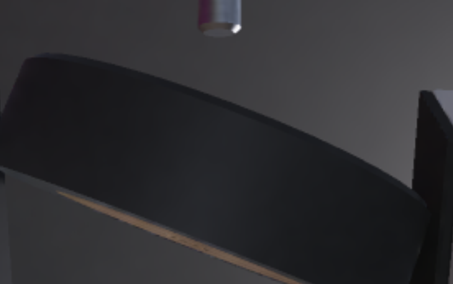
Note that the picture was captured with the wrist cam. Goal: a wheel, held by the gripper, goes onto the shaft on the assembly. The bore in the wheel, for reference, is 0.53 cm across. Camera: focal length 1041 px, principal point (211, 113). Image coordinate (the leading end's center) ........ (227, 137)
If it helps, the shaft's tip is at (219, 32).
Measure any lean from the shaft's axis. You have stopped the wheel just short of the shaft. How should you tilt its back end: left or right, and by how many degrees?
Right, 21°

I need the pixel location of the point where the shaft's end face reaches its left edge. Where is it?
(203, 32)

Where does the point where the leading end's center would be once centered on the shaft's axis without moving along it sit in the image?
(218, 129)

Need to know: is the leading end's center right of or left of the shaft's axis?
right

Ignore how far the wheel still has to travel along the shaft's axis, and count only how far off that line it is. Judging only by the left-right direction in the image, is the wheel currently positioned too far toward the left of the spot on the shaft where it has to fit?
No

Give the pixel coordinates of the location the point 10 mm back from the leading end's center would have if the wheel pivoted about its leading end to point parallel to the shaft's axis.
(226, 235)

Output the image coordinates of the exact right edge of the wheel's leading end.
(429, 213)

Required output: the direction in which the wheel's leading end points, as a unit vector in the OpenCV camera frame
[0.36, -0.92, 0.15]

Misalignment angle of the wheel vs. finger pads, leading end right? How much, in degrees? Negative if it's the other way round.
21

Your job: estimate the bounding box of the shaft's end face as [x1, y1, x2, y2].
[203, 28, 234, 36]

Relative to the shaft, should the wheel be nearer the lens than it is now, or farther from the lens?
Nearer

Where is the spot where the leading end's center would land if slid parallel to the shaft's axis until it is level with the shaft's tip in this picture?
(227, 45)

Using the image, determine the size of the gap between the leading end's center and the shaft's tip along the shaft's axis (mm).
9.8 mm
